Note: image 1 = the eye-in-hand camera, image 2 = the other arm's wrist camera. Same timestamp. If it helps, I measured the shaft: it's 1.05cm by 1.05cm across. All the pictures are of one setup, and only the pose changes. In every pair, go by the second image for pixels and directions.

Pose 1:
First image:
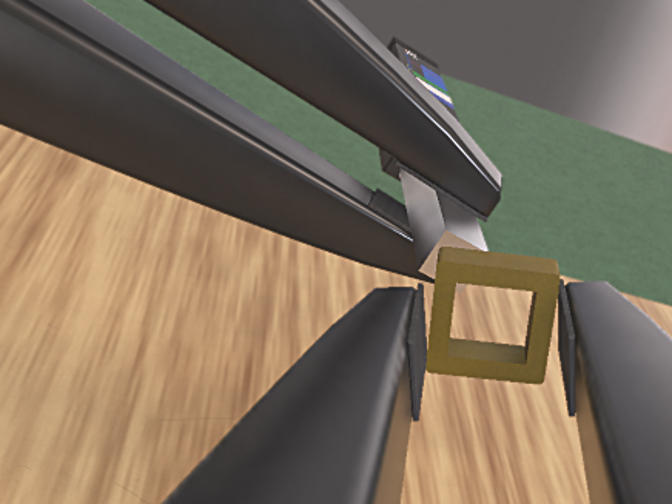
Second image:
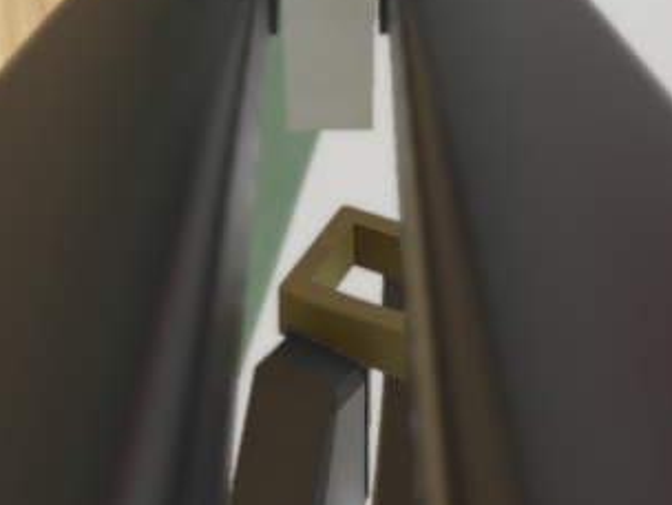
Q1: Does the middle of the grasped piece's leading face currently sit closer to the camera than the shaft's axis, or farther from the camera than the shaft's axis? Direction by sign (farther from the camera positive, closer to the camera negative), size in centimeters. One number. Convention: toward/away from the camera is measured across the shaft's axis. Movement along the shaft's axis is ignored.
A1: 0.0
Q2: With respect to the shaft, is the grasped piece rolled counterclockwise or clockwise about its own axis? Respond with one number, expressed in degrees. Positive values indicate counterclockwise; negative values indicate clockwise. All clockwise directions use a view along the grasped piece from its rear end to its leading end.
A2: 26
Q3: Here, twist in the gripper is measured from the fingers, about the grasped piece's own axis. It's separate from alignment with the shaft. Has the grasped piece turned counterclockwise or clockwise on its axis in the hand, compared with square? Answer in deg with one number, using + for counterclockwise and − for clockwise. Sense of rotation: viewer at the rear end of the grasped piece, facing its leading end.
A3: -9
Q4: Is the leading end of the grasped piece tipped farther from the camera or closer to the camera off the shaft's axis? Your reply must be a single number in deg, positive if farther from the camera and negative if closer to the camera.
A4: 10
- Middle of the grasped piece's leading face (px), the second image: (377, 265)
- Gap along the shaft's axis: 3.0 cm

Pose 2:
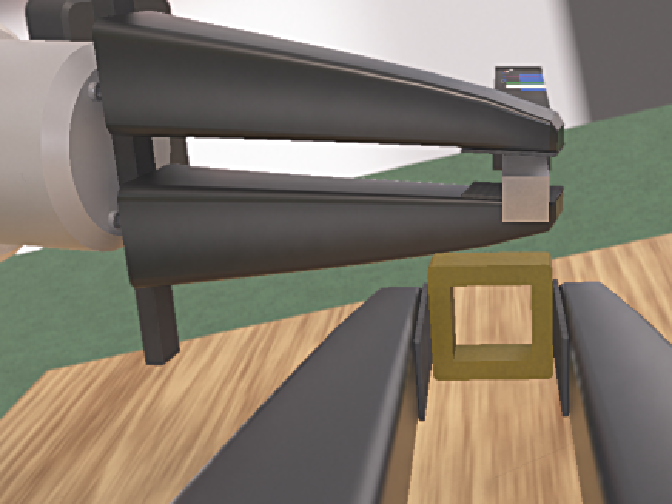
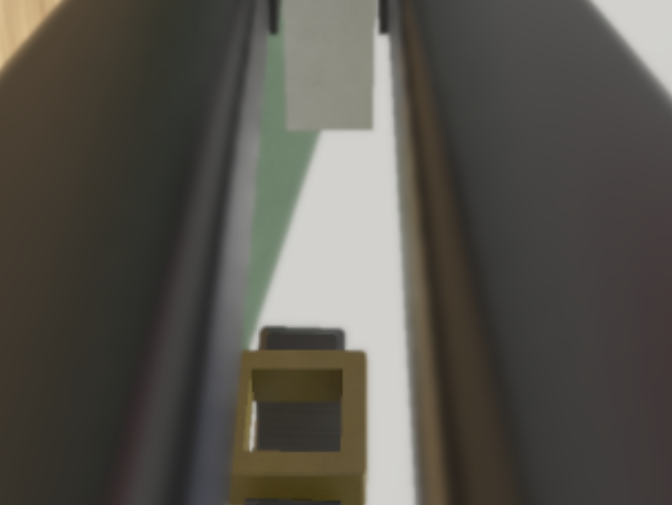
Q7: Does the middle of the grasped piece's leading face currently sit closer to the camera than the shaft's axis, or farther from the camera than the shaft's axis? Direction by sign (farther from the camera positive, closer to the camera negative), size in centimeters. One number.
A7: -0.7
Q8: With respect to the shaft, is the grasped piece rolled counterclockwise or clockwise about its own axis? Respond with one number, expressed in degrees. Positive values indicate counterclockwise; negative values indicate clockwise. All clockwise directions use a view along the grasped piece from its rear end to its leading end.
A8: 1
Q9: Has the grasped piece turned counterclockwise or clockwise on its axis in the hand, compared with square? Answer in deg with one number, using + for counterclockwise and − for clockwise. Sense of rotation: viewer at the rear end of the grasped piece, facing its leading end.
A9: 0
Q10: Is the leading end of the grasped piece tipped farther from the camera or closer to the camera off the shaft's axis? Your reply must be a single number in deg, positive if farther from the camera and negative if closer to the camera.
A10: 1
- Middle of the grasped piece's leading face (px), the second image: (294, 408)
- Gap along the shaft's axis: 5.3 cm

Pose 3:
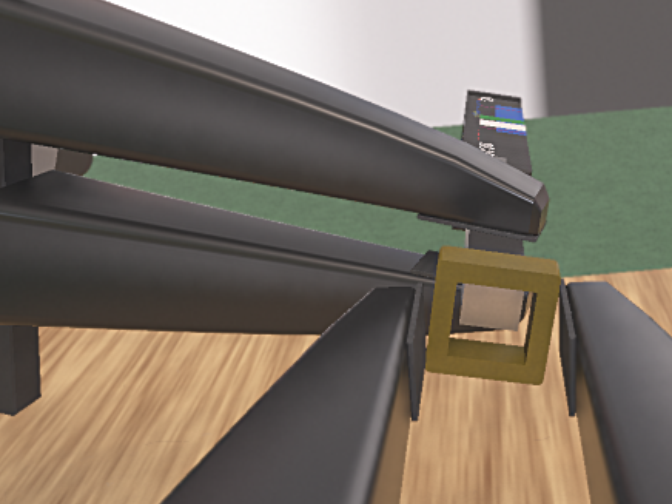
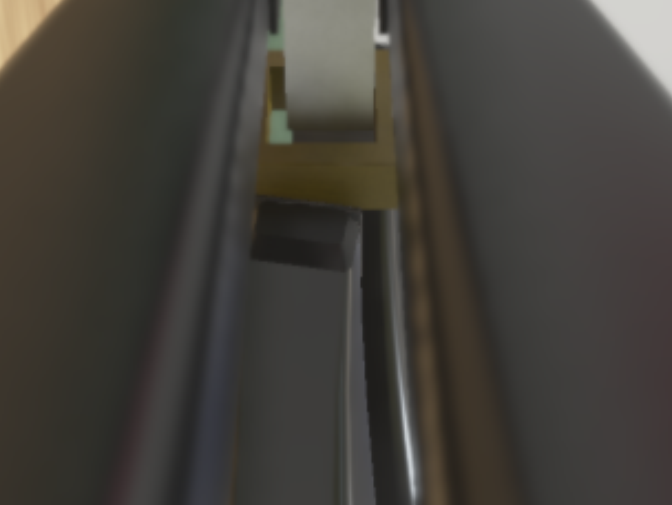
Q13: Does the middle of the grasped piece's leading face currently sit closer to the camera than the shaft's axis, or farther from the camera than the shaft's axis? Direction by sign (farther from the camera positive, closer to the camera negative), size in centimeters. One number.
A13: 0.0
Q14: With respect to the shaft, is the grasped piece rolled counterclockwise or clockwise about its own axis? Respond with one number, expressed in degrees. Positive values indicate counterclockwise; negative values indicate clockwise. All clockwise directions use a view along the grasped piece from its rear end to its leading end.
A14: 0
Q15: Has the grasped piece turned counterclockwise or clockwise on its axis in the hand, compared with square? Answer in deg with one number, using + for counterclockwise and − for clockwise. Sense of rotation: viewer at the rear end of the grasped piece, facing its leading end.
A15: -10
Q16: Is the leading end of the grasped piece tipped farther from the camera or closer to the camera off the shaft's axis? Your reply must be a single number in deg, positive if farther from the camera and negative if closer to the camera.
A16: 0
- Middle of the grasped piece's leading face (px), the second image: (321, 103)
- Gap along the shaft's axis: 0.0 cm
